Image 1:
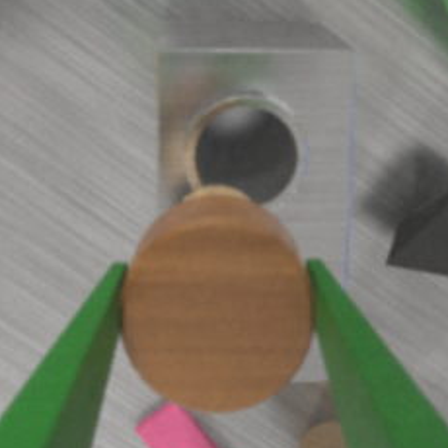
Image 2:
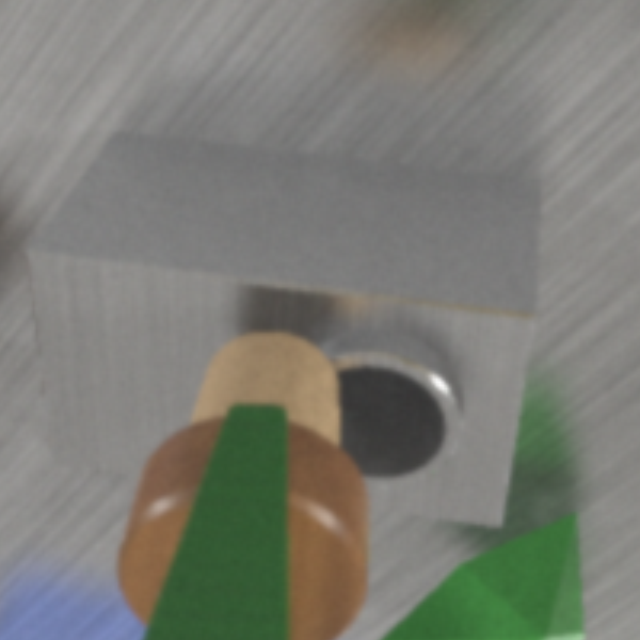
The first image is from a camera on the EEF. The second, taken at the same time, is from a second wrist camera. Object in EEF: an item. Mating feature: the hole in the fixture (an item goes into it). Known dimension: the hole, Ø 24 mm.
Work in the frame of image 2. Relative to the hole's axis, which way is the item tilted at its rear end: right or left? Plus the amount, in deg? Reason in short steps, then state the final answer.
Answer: Tip at (271, 387)
10 mm back along its center line: (266, 425)
If it were straight, that would be at (258, 426)
The difference has a component of 6.9 px right
At about 6.41 px/mm, that's 6.9 / 6.41 = 1.1 mm
Its rear end leans asin(1.1 / 10) = 6° that way, so its tip points left
So: right, 6°

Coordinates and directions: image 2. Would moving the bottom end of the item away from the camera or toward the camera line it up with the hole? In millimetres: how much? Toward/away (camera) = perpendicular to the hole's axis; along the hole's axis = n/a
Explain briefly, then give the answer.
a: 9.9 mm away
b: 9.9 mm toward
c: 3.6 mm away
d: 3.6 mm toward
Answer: Image 2: tip at (271, 387), hole at (374, 423)
Image 1: tip at (216, 233), hole at (246, 157)
Let g be the gap along the axis, d the offset away from image 2's camera, and s the offset to the right in image 2
s ≈ -17.9 mm
In image 2 it looks -2.2 mm out along the axis: 0.64 g + 0.77 d + 0.05 s = -2.2
In image 1 it looks -10.9 mm across the axis (right is positive): 0.9 d + 0.43 s = -10.9
Solving: g = 2.2 mm, d = -3.6 mm
So: c
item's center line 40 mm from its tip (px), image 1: (217, 306)
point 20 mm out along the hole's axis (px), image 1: (254, 189)
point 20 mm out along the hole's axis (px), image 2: (356, 505)
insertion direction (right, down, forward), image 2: [0.14, -0.55, 0.82]
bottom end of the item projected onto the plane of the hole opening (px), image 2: (274, 378)
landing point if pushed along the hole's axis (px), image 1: (216, 228)

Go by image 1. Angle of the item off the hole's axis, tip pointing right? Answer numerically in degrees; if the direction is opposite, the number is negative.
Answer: 1

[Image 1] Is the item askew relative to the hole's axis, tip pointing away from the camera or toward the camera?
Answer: away

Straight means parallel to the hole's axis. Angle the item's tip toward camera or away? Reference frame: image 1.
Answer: toward

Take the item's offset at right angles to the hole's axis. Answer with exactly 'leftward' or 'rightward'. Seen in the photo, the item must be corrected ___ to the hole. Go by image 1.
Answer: rightward

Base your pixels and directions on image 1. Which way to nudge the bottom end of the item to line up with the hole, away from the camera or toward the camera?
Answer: toward

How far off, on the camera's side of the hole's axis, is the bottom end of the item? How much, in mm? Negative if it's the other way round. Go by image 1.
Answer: -15.5
